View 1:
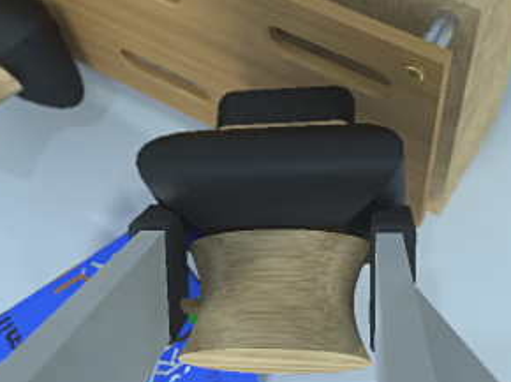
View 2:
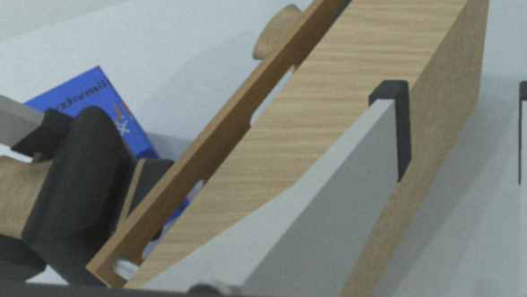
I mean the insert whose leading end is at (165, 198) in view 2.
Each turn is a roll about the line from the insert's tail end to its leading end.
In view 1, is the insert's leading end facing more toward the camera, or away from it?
away
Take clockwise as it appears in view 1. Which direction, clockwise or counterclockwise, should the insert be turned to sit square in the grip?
clockwise
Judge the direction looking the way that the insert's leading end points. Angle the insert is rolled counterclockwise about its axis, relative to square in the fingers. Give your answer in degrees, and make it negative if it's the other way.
4
